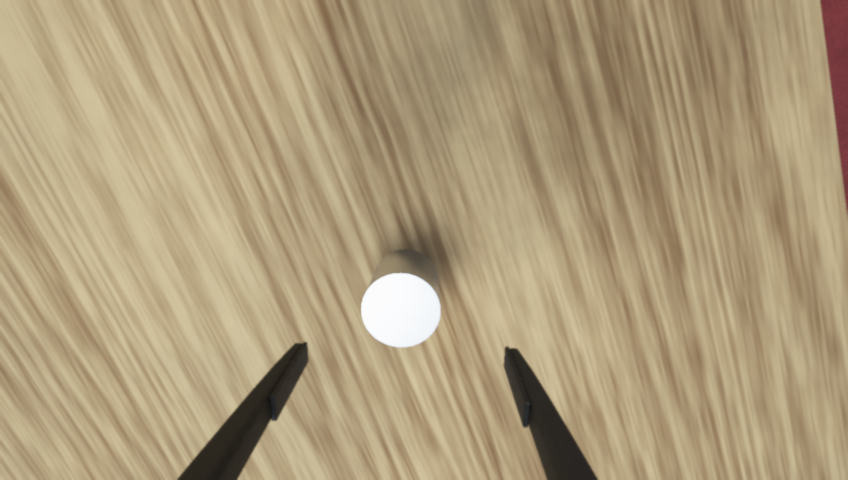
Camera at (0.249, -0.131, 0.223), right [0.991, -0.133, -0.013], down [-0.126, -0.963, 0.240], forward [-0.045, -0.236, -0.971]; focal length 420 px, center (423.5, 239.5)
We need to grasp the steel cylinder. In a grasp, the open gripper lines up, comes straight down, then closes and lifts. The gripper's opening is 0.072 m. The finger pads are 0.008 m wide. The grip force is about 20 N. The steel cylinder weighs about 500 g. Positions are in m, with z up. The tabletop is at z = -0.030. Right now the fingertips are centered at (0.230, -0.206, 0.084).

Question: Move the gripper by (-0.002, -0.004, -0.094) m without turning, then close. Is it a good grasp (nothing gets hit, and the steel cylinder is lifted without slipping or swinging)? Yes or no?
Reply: Yes
